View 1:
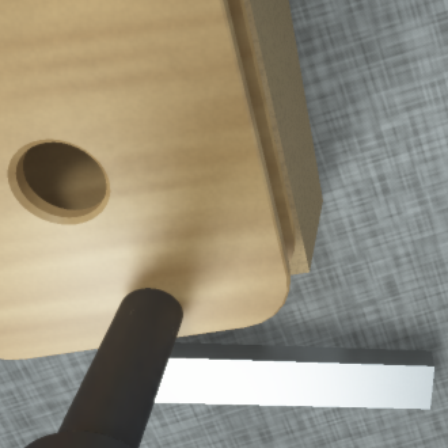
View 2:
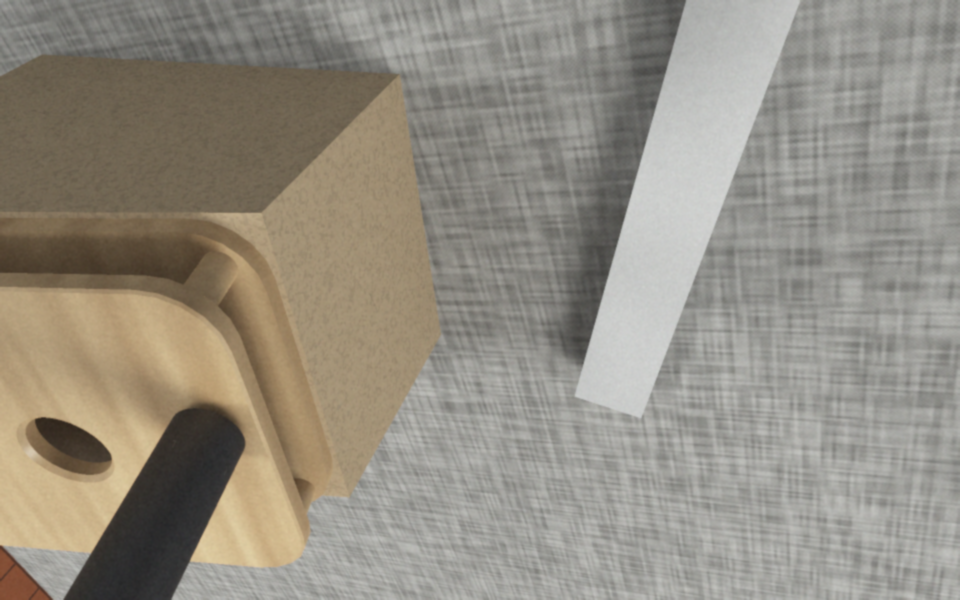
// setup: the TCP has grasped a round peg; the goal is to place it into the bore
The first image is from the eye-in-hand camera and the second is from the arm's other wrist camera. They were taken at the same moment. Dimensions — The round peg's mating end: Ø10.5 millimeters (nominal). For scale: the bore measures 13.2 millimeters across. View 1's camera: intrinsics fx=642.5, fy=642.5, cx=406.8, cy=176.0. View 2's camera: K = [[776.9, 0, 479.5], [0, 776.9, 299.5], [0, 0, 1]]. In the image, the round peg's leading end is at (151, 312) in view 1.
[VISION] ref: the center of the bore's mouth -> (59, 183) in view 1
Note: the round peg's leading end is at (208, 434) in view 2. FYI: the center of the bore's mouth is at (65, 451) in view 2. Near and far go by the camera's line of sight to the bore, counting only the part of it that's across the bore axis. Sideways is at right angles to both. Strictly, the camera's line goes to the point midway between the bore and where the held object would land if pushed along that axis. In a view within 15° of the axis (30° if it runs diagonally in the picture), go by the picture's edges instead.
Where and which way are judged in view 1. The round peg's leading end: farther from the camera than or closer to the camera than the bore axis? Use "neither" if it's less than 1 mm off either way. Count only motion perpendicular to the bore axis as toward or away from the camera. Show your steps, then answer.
View 1: leading end at (151, 312), bore at (59, 183)
View 2: leading end at (208, 434), bore at (65, 451)
Let g be the gap along the axis, d the offset away from view 1's camera, and s the offset to the right in view 1
s ≈ 22.2 mm
In view 1 it looks 9.5 mm out along the axis: 0.58 g + 0.81 d - 0.14 s = 9.5
In view 2 it looks -10.2 mm out along the axis: 0.87 g - 0.02 d - 0.49 s = -10.2
Solving: g = 1.1 mm, d = 14.8 mm
So: farther
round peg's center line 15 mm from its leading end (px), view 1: (125, 376)
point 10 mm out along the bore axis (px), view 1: (31, 216)
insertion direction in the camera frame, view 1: [-0.09, -0.45, 0.89]
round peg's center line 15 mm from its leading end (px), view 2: (157, 527)
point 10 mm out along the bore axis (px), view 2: (26, 506)
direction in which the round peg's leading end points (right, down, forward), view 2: [0.14, -0.63, 0.77]
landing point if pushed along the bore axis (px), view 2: (211, 428)
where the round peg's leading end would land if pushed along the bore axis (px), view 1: (153, 308)
